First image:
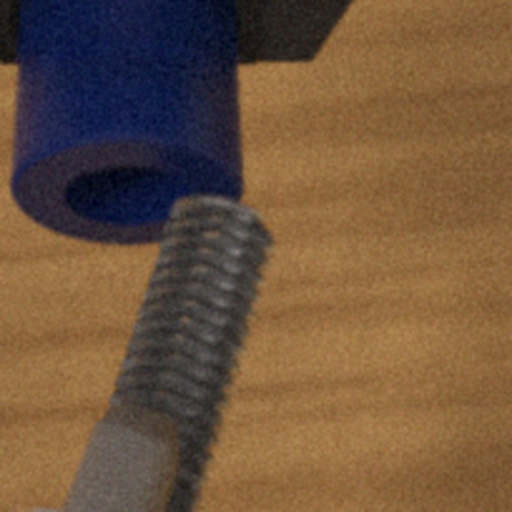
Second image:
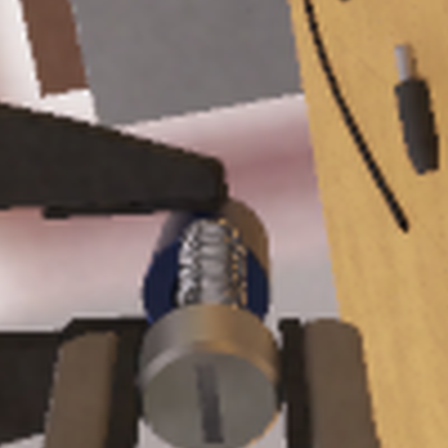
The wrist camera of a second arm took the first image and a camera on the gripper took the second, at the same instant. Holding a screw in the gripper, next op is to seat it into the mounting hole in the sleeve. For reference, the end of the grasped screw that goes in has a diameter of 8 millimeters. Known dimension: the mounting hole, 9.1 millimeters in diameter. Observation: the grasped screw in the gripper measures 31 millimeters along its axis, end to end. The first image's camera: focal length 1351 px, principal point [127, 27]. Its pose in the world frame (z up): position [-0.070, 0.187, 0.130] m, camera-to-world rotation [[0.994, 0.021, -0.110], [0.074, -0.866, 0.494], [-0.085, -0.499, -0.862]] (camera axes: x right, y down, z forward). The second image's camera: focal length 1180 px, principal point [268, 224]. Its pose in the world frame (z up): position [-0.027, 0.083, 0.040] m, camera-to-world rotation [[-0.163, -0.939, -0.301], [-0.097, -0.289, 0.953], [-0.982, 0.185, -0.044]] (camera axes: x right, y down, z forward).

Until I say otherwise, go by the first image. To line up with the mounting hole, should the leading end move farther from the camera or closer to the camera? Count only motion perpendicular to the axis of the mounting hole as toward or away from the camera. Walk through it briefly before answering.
The first image: leading end at [226, 221], mounting hole at [127, 197]
The second image: leading end at [211, 244], mounting hole at [206, 296]
Let g be the gap along the axis, d the offset away from the first image's camera, and s the offset to the right in the first image
s ≈ 6.9 mm
In the first image it looks 1.7 mm out along the axis: 0.89 g + 0.46 d - 0.02 s = 1.7
In the second image it looks -0.3 mm across the axis (right is positive): 0.96 d - 0.28 s = -0.3
Solving: g = 1.2 mm, d = 1.7 mm
Answer: Closer
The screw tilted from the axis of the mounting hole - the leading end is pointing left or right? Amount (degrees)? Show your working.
Leading end at [226, 221]
10 mm back along its center line: [186, 351]
If it were straight, that would be at [231, 358]
The difference has a component of 45.1 px left
At about 15.05 px/mm, that's 45.1 / 15.05 = 3.0 mm
Its rear end leans asin(3.0 / 10) = 17° that way, so its leading end points right
Answer: Right, 17 degrees
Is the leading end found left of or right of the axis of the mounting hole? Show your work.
Leading end at [226, 221], mounting hole at [127, 197]
Gap along the axis ≈ 1.2 mm
Pushed straight in, it lands at [225, 206]
Its miss has a component of 98.0 px right
Scale that way ≈ 14.15 px/mm
Offset = 98.0 / 14.15 = 6.9 mm
Answer: Right
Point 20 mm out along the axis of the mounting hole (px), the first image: [125, 486]
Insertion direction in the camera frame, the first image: [0.00, -0.82, 0.57]
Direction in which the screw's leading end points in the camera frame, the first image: [0.30, -0.79, 0.54]
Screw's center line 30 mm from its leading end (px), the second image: [209, 397]
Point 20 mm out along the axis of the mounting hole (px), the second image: [198, 348]
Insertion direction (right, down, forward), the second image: [-0.01, -0.23, 0.97]
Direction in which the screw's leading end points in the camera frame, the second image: [-0.03, -0.51, 0.86]
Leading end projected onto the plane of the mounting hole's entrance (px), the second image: [212, 242]
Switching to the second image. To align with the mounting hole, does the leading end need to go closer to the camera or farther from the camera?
Farther
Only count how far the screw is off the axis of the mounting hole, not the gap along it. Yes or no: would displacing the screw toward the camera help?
No
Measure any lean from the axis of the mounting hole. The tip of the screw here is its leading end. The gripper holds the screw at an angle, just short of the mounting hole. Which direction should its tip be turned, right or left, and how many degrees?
Right, 4 degrees
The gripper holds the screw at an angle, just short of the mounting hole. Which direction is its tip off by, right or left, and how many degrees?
Left, 4 degrees
